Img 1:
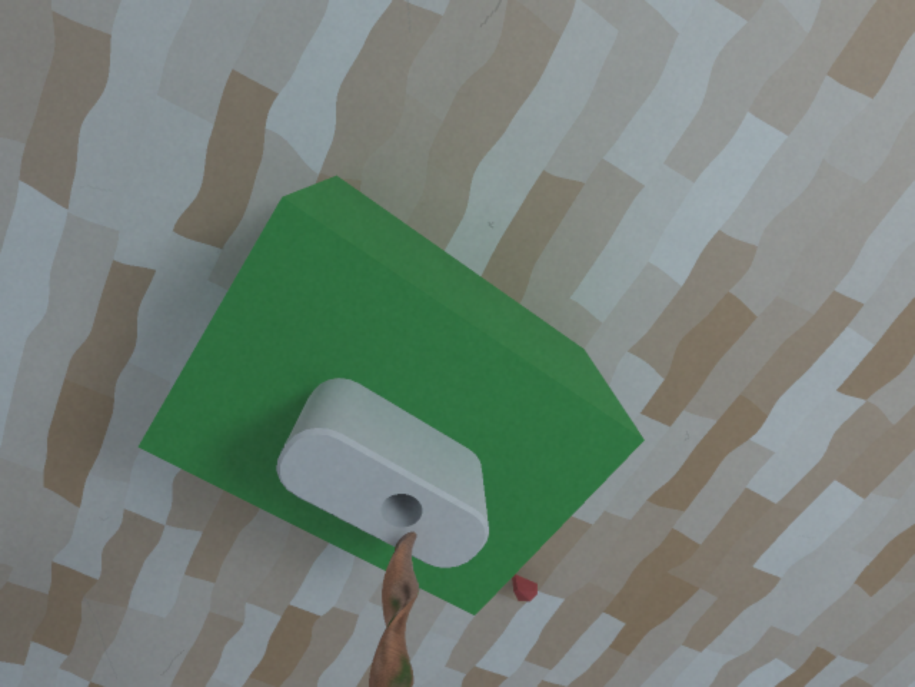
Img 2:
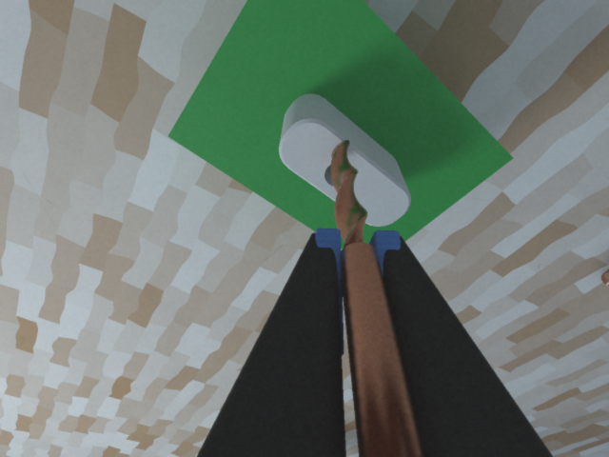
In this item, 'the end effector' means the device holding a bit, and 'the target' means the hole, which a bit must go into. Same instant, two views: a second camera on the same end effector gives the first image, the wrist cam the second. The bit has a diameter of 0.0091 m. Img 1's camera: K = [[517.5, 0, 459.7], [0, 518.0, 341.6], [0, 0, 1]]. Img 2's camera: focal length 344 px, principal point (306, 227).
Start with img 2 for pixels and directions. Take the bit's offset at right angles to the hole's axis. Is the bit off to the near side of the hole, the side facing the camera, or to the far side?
near

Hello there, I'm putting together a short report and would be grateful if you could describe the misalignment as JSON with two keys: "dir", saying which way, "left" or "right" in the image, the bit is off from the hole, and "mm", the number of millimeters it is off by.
{"dir": "right", "mm": 1.9}
